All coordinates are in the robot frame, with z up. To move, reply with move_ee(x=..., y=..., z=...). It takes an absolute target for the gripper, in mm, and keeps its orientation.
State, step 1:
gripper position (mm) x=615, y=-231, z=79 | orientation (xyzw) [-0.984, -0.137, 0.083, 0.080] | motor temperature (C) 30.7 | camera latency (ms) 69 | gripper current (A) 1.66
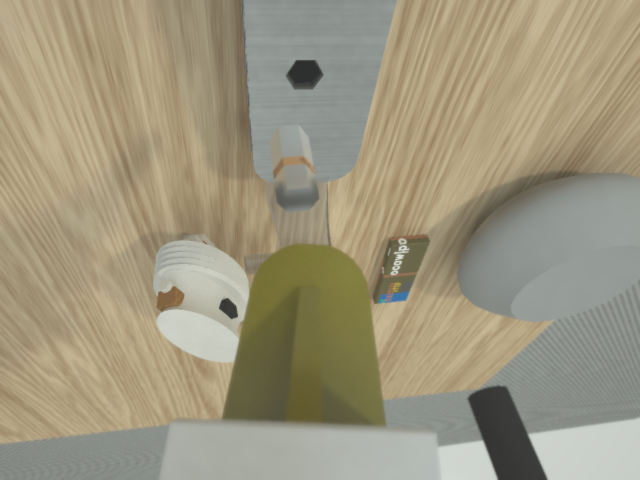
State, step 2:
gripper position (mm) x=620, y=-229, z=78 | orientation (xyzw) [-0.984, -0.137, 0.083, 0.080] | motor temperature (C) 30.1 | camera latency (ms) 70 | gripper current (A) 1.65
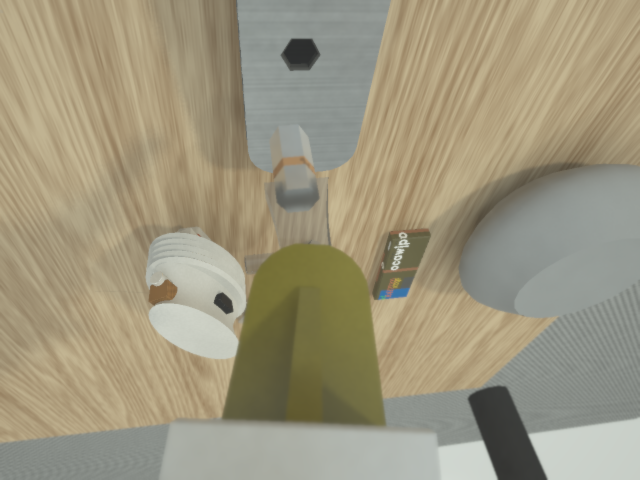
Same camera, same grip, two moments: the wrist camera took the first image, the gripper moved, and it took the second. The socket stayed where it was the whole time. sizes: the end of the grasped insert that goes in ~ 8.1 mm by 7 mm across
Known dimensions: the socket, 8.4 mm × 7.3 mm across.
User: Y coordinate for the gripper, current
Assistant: -229 mm
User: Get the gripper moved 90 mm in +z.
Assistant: move_ee(x=620, y=-229, z=168)
